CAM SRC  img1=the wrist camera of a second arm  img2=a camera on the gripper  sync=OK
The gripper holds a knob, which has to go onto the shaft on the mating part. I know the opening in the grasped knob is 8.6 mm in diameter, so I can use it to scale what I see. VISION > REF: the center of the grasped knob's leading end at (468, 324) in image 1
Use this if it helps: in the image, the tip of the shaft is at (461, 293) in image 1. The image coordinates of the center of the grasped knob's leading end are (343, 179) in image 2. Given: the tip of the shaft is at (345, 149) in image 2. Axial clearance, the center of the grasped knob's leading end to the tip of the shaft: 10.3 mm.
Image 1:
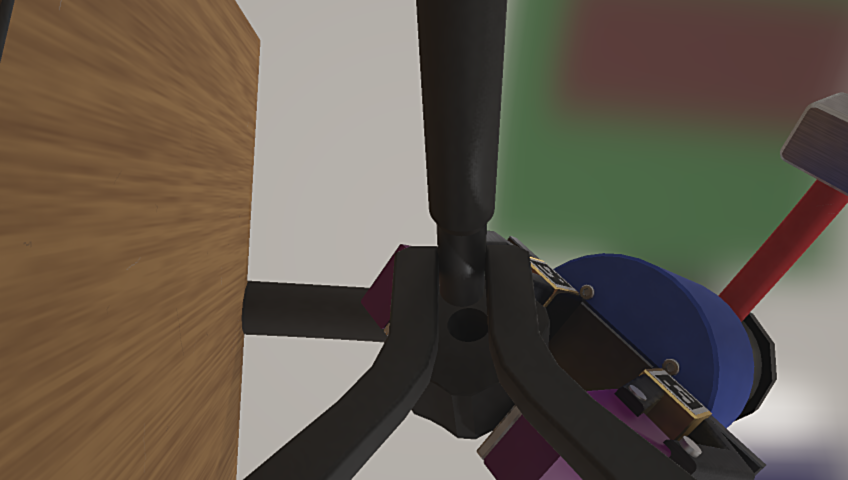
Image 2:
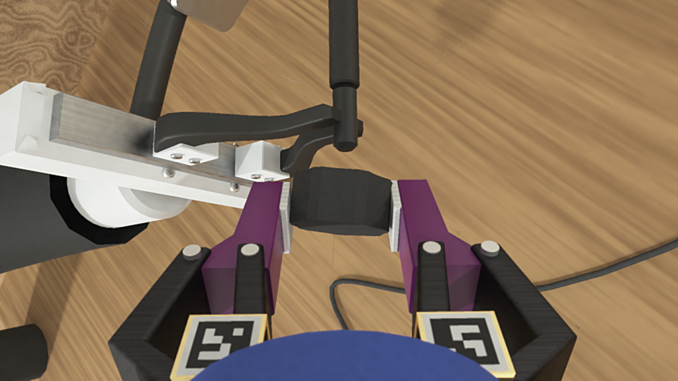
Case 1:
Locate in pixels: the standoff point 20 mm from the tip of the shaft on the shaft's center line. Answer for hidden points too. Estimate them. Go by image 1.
(461, 349)
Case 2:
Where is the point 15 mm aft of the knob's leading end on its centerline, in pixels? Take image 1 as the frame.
(472, 367)
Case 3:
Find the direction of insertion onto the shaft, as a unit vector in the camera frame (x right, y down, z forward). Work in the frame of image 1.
[-0.04, -0.66, -0.75]
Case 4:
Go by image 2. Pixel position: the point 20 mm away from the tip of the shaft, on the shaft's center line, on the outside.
(346, 209)
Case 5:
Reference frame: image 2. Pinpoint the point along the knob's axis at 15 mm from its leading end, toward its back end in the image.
(338, 224)
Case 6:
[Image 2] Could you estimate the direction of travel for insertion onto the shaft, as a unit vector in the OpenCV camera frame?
[-0.01, -0.98, 0.21]
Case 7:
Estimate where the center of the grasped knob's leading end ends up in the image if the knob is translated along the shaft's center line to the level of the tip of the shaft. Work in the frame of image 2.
(342, 149)
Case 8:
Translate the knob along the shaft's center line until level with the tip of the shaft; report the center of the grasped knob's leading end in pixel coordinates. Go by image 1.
(469, 294)
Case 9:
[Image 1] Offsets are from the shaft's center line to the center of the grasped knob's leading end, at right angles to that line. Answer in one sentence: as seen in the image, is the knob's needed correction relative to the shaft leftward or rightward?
Its needed correction is leftward.
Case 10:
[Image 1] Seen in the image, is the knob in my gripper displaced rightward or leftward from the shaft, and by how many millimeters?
Rightward, 1.4 mm
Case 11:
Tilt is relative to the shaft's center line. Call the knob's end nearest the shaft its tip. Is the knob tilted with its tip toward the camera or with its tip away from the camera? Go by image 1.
It's tilted 5.0° with its tip away from the camera.
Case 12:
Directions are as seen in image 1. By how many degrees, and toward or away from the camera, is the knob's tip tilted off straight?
5.0 degrees, away from the camera.
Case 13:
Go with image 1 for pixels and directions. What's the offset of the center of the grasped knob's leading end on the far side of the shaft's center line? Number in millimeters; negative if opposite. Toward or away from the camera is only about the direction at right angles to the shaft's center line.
-0.1
